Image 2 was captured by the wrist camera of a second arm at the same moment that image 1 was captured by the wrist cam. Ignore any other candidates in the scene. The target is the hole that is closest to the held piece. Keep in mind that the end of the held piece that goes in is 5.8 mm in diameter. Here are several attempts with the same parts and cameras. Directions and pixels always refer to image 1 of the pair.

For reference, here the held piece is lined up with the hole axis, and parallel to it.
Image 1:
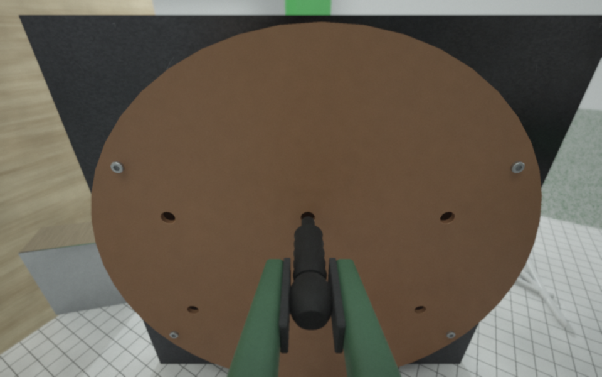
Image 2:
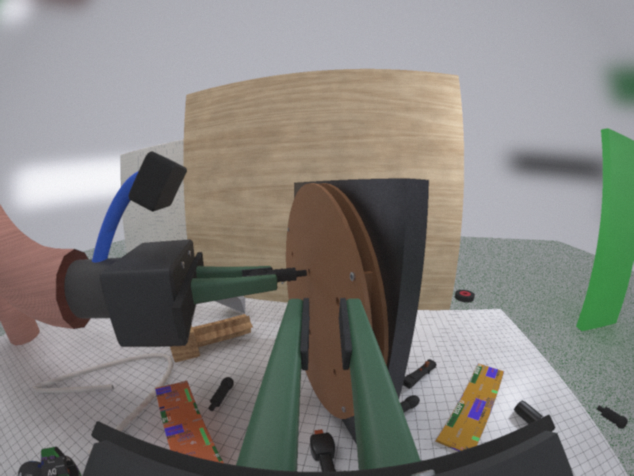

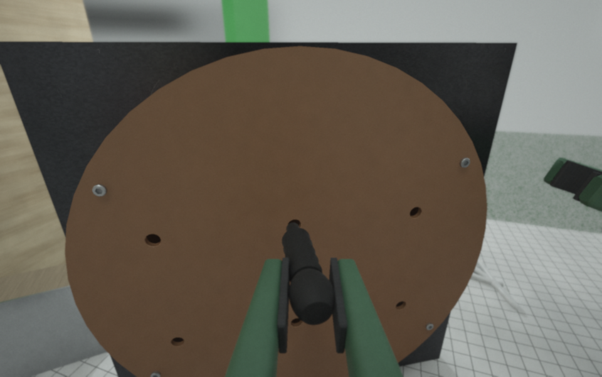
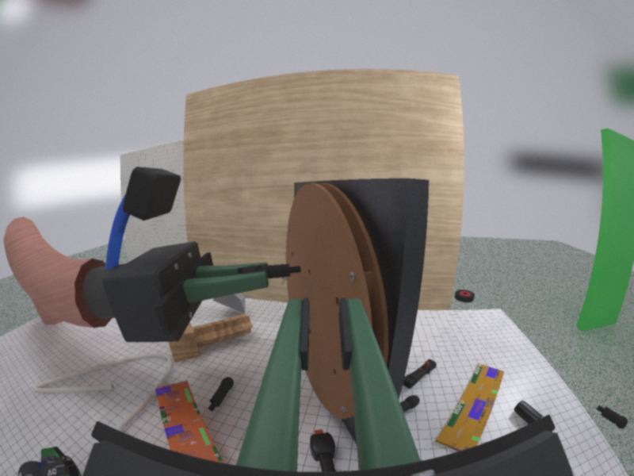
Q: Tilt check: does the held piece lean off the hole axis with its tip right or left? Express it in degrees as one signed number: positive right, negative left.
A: +1
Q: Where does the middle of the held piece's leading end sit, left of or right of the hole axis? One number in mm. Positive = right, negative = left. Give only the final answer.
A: -1.2
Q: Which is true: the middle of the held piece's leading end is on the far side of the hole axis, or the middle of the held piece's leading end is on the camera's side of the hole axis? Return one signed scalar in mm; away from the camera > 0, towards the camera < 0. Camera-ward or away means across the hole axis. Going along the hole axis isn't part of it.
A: -3.7
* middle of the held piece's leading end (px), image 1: x=292, y=228
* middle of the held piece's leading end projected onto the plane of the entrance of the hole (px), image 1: x=289, y=219

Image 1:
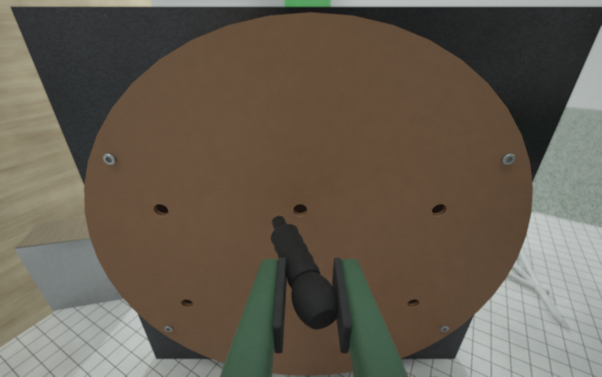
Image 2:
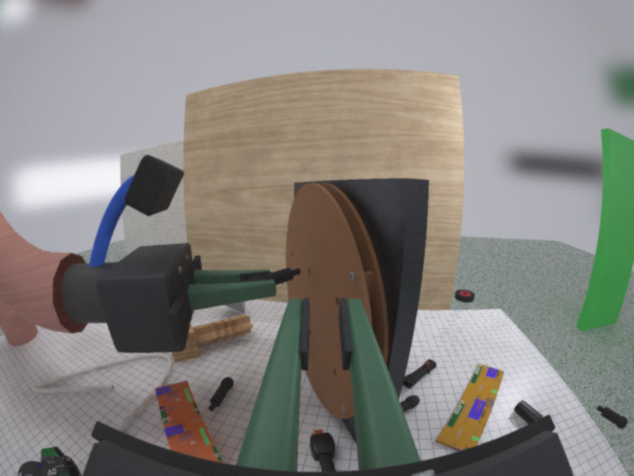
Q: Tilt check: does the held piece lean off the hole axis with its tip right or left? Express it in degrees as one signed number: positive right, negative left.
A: -20
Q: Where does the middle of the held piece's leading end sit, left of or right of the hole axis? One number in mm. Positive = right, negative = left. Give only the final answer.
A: -9.5
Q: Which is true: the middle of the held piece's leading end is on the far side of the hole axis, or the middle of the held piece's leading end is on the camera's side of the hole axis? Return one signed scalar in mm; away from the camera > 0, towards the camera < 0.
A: +1.7
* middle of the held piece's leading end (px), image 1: x=278, y=221
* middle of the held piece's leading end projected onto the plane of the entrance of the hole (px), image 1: x=279, y=212
